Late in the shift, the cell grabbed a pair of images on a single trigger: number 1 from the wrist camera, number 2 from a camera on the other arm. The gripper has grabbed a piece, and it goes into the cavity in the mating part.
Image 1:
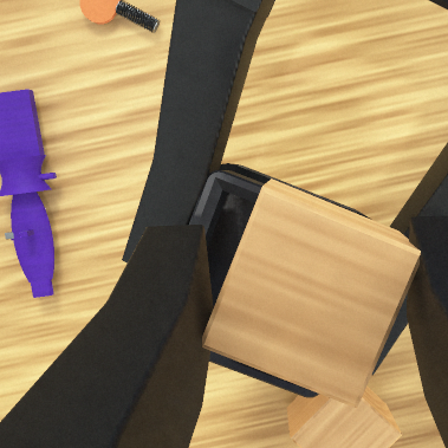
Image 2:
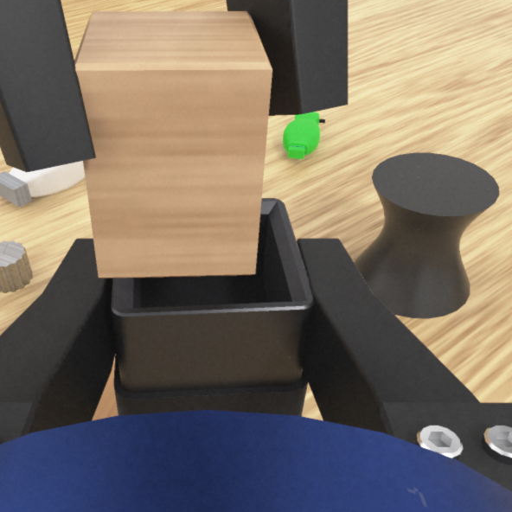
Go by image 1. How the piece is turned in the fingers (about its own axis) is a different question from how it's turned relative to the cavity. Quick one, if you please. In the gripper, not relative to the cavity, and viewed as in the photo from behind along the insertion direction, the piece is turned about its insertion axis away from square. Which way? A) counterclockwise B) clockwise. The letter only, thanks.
B

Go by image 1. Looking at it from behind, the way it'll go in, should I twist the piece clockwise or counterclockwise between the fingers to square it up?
counterclockwise

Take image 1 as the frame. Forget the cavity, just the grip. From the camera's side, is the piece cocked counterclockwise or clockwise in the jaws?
clockwise

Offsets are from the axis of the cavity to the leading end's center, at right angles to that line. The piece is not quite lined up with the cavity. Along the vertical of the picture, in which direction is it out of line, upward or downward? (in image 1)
Upward

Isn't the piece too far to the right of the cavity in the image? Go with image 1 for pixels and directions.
Yes
